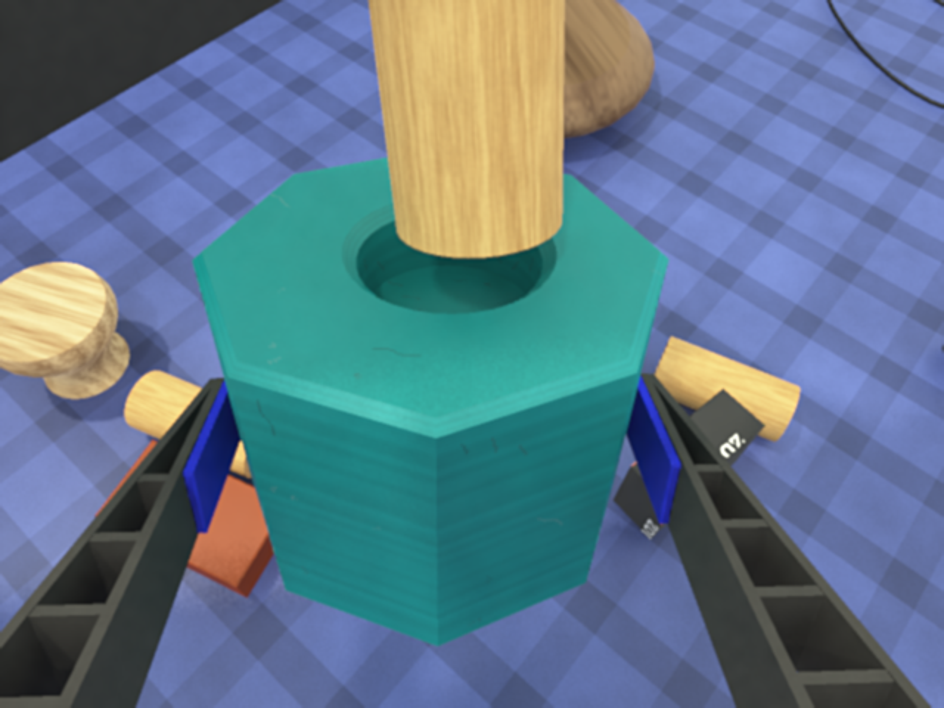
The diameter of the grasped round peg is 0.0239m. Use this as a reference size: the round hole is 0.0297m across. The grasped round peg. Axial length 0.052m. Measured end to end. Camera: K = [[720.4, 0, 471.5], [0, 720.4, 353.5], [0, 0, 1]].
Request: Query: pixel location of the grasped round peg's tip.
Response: (479, 220)

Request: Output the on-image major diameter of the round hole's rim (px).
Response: 189 px

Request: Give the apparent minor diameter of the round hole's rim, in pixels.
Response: 104 px

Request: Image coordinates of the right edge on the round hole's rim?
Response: (543, 250)

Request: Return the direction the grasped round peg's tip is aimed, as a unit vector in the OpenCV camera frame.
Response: [0.06, 0.83, 0.55]

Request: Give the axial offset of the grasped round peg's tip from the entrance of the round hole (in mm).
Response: 8.1 mm

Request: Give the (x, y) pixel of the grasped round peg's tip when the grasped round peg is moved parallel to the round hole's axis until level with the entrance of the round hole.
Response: (477, 267)

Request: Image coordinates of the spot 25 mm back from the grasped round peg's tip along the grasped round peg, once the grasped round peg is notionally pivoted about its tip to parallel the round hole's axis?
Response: (485, 41)

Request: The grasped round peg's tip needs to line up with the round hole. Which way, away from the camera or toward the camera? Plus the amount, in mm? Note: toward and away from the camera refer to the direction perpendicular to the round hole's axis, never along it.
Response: away, 5.2 mm

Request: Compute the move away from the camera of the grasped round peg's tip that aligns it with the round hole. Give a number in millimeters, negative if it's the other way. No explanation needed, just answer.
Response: 5.2

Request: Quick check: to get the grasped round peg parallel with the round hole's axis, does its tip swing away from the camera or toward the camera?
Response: away

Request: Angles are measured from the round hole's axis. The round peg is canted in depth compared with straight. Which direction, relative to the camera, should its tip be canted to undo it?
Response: Away from the camera

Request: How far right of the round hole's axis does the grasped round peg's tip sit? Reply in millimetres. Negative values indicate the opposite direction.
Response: 4.3

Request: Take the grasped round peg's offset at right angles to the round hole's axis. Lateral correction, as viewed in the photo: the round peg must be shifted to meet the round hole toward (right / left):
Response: Left

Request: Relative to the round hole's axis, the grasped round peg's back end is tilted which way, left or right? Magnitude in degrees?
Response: left, 5°

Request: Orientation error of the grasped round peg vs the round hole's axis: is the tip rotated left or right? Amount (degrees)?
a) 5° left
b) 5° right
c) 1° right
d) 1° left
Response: b
